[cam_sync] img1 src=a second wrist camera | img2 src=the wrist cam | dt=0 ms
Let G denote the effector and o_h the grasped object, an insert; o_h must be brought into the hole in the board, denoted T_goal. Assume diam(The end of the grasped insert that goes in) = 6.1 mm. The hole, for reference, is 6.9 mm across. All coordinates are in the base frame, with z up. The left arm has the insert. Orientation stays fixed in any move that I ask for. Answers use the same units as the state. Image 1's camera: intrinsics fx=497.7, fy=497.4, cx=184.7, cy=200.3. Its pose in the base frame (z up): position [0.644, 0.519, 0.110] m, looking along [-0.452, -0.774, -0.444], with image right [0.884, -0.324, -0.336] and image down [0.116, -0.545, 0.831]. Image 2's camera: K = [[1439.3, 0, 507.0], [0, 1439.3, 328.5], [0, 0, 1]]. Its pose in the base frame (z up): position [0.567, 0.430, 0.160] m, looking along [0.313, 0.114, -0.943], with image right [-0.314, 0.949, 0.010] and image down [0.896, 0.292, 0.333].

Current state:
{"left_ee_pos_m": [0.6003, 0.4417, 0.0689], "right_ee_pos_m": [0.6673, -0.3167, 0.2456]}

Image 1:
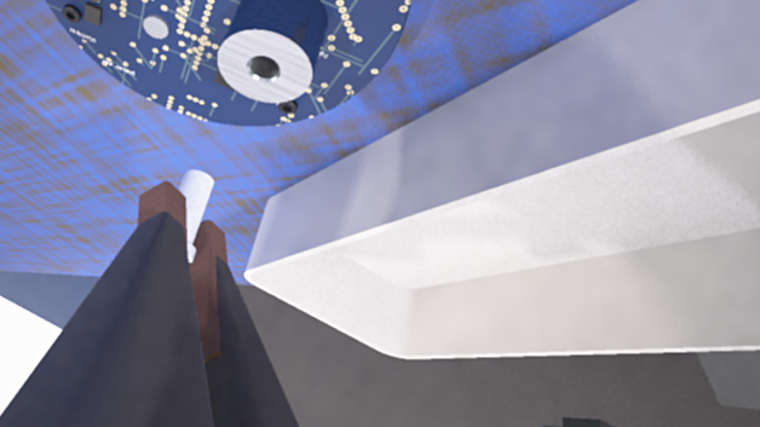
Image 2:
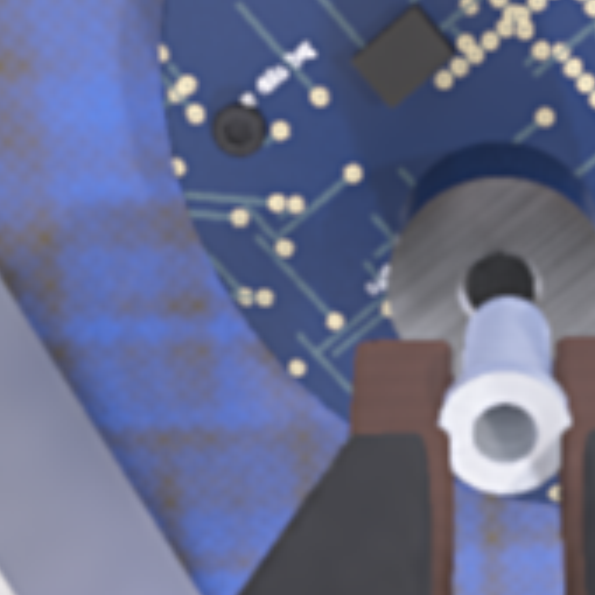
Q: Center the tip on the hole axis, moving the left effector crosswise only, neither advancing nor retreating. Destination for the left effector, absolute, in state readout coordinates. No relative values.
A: [0.6060, 0.4432, 0.0689]

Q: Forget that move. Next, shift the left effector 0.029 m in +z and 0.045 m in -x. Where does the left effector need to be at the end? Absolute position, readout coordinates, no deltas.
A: [0.5553, 0.4417, 0.0979]
